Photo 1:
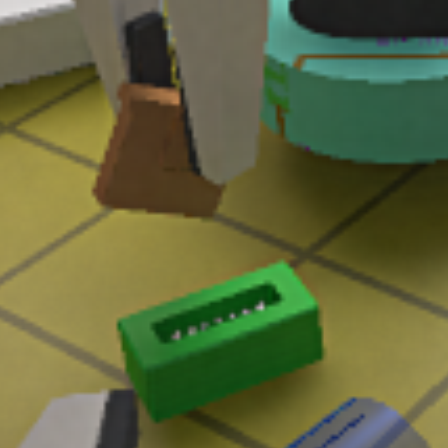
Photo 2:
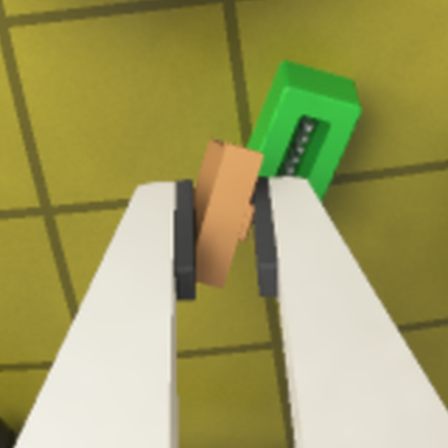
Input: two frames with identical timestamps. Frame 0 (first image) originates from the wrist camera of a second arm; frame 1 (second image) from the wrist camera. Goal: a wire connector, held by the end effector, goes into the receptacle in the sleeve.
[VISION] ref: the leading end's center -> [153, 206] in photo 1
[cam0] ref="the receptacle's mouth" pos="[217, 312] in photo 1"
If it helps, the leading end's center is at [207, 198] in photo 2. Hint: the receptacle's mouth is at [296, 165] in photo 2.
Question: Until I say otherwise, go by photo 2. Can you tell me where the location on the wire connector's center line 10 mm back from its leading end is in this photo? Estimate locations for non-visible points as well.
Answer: [217, 209]
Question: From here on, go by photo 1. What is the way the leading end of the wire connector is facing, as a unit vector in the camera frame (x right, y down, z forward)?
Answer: [-0.35, 0.90, 0.25]
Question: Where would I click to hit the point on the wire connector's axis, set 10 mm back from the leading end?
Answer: [175, 142]
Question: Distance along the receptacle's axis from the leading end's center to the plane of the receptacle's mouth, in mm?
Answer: 11 mm
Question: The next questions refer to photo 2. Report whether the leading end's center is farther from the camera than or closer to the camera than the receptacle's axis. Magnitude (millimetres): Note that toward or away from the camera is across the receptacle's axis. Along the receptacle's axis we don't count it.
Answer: 2 mm closer
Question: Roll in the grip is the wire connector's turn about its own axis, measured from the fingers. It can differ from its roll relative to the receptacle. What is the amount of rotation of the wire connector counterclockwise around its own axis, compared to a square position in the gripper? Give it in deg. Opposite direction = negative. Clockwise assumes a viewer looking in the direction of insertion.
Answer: -19.4
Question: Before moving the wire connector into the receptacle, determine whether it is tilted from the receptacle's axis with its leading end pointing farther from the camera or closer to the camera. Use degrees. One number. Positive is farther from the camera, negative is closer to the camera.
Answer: +25.2
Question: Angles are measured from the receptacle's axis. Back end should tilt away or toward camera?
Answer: away
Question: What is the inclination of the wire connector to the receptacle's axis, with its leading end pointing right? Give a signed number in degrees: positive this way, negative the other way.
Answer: -9.6
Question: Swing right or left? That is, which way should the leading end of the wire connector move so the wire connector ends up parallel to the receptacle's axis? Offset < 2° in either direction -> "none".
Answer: right
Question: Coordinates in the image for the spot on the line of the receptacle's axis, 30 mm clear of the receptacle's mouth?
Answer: [314, 288]
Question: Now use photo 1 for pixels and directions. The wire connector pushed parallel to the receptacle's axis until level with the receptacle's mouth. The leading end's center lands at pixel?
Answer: [163, 268]
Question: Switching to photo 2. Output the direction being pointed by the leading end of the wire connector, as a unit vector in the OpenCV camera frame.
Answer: [-0.21, 0.07, 0.97]
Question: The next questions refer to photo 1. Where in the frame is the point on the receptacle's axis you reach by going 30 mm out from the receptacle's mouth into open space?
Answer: [188, 123]
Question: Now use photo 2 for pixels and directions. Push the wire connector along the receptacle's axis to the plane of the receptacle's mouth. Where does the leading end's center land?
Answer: [207, 159]
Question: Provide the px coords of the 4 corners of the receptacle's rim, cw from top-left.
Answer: [300, 113], [332, 122], [293, 214], [262, 206]
